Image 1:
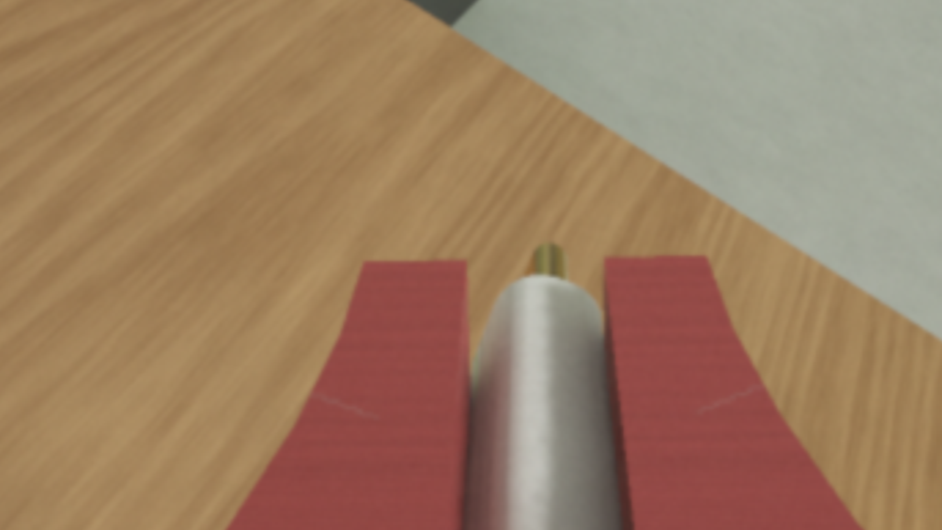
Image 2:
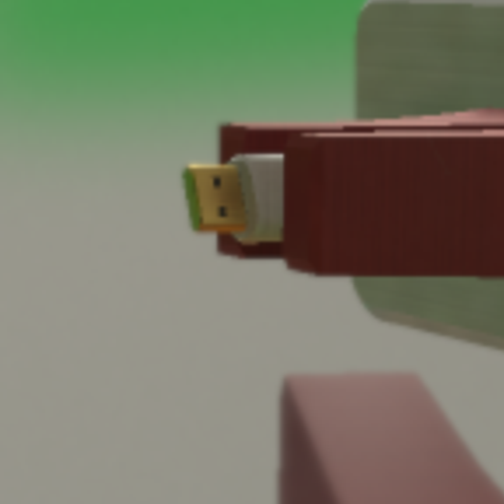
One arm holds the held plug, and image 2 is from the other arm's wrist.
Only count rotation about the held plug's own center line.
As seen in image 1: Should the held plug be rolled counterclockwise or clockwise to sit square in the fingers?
counterclockwise

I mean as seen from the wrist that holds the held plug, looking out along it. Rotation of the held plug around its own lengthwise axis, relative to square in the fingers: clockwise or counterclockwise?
clockwise

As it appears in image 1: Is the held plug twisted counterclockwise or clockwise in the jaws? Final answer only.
clockwise
